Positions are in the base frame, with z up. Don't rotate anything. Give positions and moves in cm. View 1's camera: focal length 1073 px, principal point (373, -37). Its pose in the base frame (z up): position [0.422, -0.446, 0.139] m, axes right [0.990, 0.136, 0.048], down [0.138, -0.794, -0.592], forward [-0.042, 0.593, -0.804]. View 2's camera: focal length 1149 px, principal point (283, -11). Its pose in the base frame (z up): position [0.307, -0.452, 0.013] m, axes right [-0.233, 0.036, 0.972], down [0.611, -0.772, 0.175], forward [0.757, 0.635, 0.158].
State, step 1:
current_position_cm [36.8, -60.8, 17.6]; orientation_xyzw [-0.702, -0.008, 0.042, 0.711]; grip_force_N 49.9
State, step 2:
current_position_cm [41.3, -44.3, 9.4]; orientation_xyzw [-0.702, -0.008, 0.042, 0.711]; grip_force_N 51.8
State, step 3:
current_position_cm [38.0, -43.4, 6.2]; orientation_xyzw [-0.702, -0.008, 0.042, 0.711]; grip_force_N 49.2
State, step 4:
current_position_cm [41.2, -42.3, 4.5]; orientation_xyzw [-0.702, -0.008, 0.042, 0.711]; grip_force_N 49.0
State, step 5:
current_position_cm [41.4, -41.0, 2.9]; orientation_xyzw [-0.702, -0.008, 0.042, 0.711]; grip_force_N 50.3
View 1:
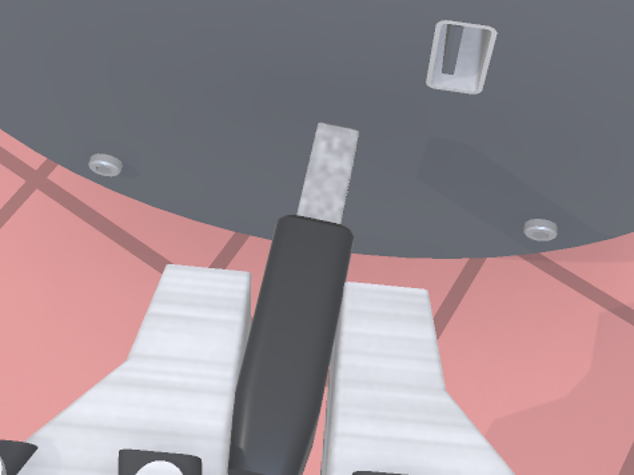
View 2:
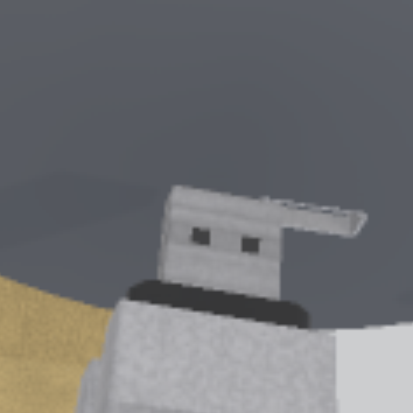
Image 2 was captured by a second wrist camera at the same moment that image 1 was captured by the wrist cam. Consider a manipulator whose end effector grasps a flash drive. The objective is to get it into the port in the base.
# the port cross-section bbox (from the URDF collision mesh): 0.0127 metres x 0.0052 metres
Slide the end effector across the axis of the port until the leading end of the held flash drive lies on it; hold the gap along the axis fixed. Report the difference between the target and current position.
[1.2, 0.0, 1.2]
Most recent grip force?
50.3 N
